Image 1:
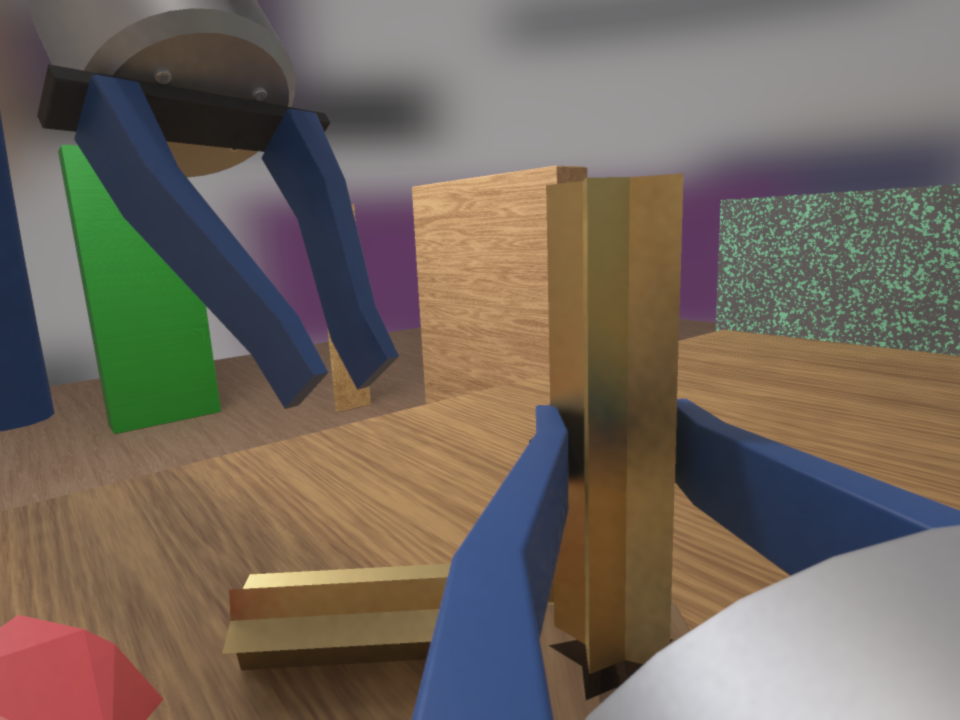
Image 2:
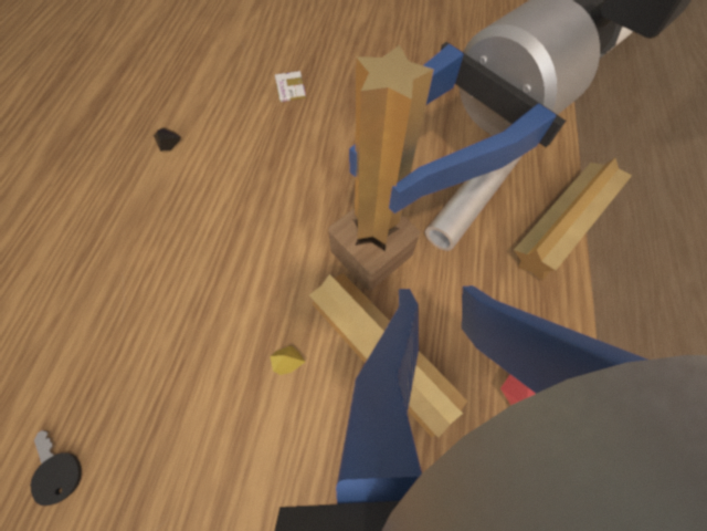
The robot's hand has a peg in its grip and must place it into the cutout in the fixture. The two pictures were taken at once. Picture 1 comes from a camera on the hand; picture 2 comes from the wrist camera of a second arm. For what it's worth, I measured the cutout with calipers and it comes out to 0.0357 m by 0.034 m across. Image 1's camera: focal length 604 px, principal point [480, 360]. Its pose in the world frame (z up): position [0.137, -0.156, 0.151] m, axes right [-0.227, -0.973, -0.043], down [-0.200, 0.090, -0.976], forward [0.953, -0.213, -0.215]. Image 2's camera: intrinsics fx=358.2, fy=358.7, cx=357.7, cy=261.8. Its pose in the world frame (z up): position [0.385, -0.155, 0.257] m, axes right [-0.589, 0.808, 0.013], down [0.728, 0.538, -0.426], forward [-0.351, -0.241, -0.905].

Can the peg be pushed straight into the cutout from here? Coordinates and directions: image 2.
Yes. It's lined up and straight, so slide it straight in.
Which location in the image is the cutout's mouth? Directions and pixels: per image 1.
[615, 656]
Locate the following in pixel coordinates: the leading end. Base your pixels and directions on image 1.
[616, 635]
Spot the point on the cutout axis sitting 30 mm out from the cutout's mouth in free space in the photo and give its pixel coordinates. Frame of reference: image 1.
[616, 557]
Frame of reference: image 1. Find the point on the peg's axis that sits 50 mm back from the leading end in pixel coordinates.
[617, 462]
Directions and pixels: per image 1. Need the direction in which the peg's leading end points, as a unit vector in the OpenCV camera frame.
[0.04, 0.98, 0.21]
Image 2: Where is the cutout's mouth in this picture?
[374, 230]
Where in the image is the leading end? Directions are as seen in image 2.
[375, 224]
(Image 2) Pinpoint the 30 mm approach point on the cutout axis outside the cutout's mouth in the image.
[376, 206]
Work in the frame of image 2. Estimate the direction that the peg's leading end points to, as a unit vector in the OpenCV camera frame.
[-0.01, 0.43, 0.90]
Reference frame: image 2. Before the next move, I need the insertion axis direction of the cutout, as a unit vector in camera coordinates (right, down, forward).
[-0.01, 0.43, 0.90]
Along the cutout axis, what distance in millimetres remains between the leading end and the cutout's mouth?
7.0 mm
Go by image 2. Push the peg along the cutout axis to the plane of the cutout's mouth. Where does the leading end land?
[374, 229]
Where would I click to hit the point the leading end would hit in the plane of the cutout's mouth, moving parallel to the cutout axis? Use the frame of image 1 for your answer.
[616, 658]
